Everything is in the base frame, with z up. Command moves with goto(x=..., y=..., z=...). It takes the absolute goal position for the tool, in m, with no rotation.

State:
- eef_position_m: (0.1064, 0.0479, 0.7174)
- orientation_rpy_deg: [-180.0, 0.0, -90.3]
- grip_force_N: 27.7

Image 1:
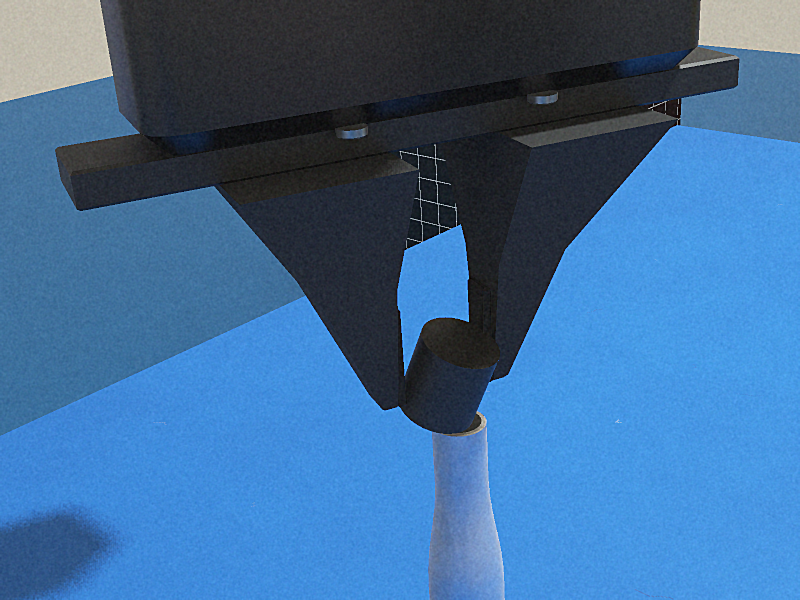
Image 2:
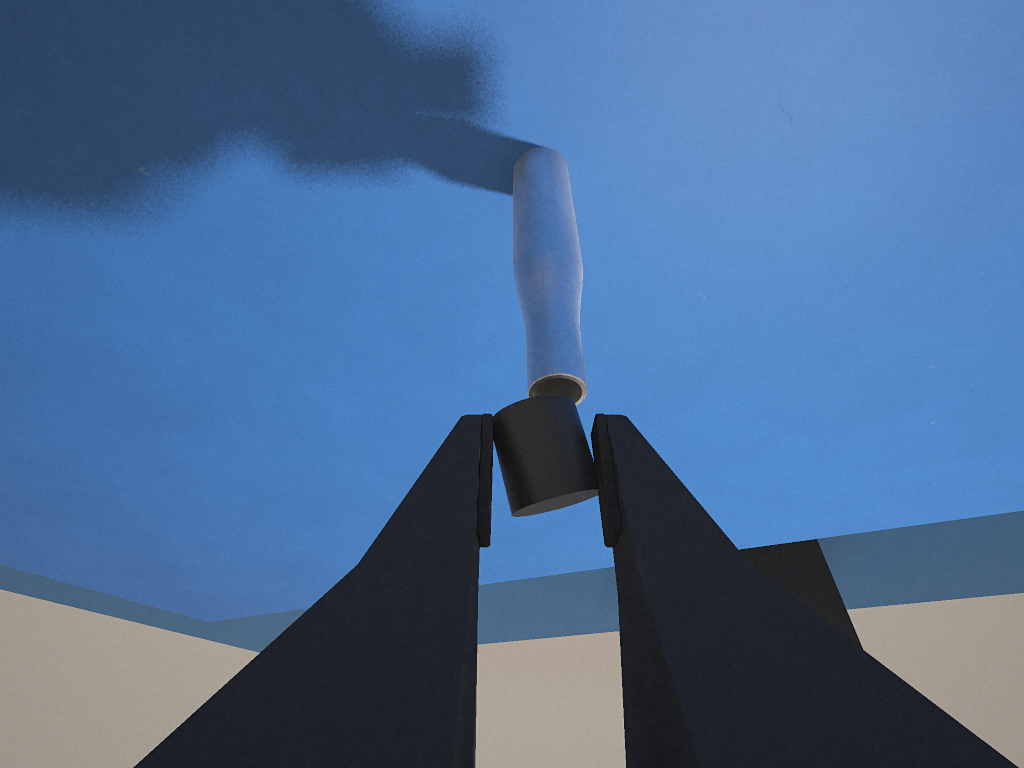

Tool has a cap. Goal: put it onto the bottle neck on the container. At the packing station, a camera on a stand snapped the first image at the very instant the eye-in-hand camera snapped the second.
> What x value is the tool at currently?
0.1064 m
